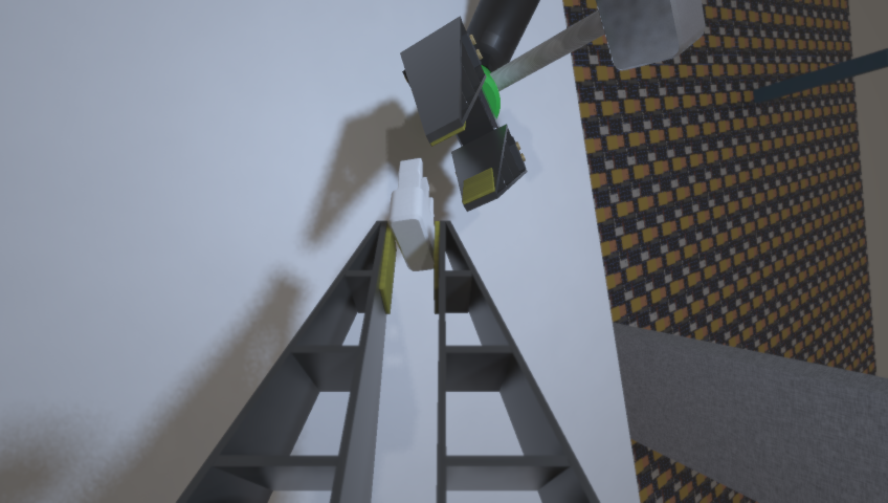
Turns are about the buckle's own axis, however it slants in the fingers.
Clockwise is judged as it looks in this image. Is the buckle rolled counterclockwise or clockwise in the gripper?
counterclockwise
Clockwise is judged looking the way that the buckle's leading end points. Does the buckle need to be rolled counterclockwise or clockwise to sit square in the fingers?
clockwise
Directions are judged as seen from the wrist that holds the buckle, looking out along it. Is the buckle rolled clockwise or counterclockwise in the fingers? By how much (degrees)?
11 deg counterclockwise
